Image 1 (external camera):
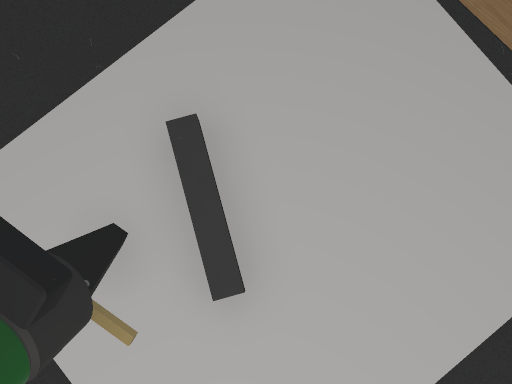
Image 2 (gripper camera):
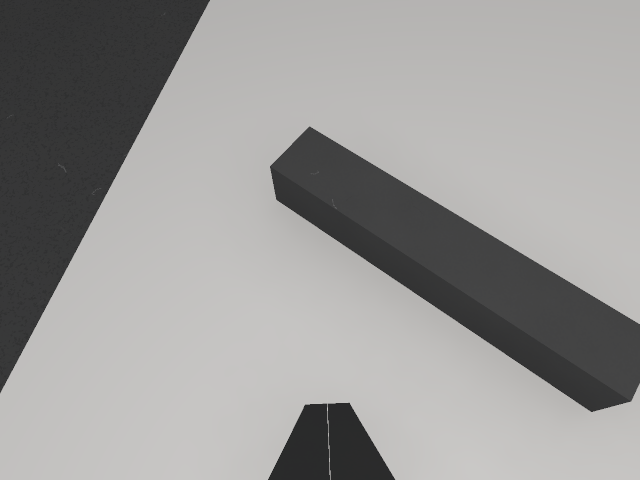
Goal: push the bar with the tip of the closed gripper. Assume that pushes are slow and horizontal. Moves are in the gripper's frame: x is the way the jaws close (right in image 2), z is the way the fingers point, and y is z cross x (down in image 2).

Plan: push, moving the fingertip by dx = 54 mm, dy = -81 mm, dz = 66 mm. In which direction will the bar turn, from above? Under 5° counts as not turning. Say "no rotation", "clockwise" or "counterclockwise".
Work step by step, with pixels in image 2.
The push goes from (327, 420) to (447, 148).
In image 2, it goes mostly up.
The center of mass is at (439, 257).
The push's line passes left of the center of mass.
Pushing up, left of the center of mass, turns it clockwise.
Answer: clockwise

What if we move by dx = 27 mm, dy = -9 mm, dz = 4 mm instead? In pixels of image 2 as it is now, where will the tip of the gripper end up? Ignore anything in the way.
(410, 385)

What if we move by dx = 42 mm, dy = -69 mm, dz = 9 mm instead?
(456, 194)
